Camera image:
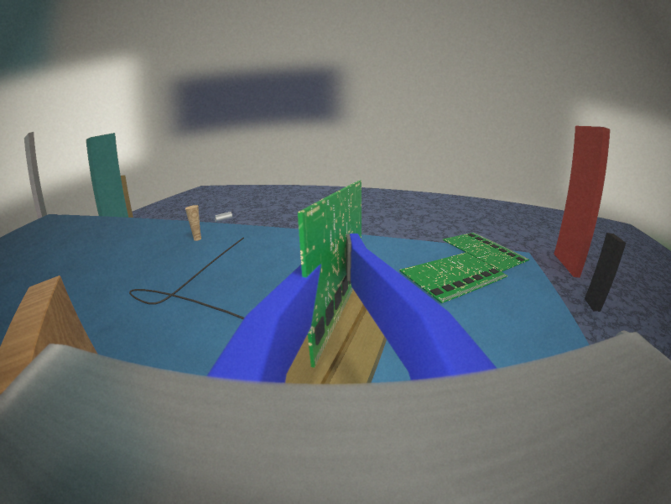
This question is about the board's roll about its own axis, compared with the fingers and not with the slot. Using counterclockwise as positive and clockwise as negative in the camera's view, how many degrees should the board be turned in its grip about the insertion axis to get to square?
+17°

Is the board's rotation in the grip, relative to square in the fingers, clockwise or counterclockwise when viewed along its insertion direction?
Clockwise

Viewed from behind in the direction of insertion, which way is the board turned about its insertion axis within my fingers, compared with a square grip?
Clockwise

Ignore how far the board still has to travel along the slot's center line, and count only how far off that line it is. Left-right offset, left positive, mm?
2.4 mm

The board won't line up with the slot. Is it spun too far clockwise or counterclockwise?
It's spun 5° too far counterclockwise.

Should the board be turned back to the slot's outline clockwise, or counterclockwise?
clockwise

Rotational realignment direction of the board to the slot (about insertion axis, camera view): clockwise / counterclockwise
clockwise

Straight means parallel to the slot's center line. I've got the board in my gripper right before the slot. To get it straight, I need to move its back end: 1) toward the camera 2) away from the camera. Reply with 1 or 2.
1
